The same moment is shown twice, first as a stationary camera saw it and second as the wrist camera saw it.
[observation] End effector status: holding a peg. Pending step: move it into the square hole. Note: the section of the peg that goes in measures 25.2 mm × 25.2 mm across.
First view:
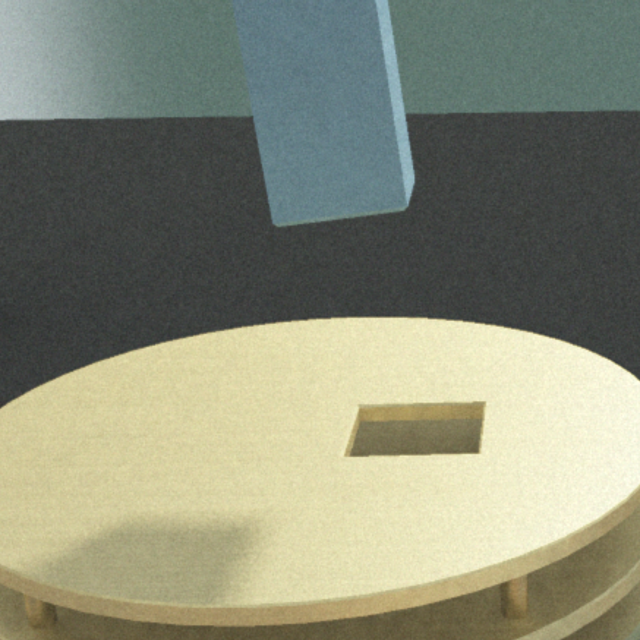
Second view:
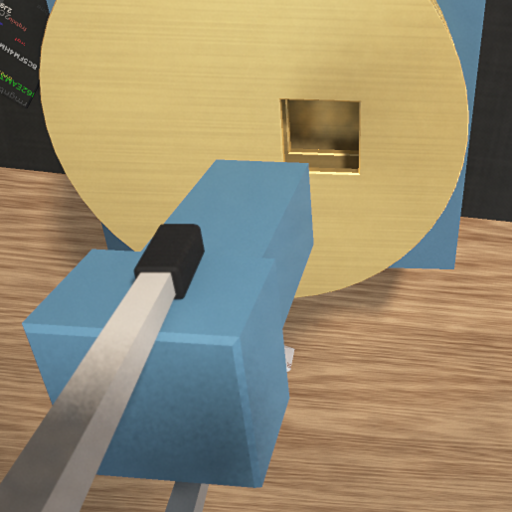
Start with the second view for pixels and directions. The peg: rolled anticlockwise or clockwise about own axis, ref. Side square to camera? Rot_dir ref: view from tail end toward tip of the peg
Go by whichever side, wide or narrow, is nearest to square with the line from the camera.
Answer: anticlockwise

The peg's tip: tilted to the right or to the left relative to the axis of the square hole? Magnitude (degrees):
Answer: 6° right

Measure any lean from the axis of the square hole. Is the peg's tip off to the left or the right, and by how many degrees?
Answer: The right, 6°
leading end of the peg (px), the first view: (347, 205)
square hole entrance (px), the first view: (415, 428)
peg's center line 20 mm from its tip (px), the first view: (330, 102)
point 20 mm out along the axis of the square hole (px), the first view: (410, 335)
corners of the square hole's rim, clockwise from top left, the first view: (358, 405), (483, 402), (478, 452), (342, 456)
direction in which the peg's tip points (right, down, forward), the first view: [0.13, 0.94, 0.31]
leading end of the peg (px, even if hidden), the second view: (267, 201)
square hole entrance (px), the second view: (320, 138)
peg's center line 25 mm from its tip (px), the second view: (240, 249)
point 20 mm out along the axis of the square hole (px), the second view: (314, 163)
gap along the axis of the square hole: 46.4 mm
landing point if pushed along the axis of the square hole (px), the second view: (289, 134)
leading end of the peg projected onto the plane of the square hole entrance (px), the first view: (364, 427)
